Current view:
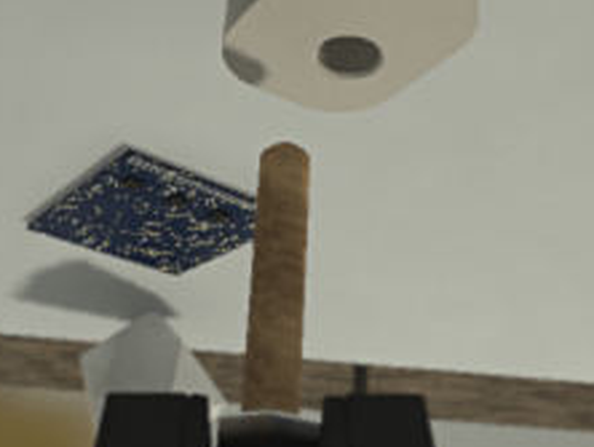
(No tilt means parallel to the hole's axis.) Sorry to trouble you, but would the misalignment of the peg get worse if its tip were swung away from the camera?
Yes
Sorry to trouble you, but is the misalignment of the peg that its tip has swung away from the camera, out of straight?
Yes
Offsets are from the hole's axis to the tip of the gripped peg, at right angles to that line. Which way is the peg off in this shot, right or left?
It's off to the left.
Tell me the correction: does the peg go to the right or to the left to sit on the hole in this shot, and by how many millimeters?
To the right, 8.2 millimeters
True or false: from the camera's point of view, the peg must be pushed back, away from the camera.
False
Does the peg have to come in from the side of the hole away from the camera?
Yes
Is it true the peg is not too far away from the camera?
No
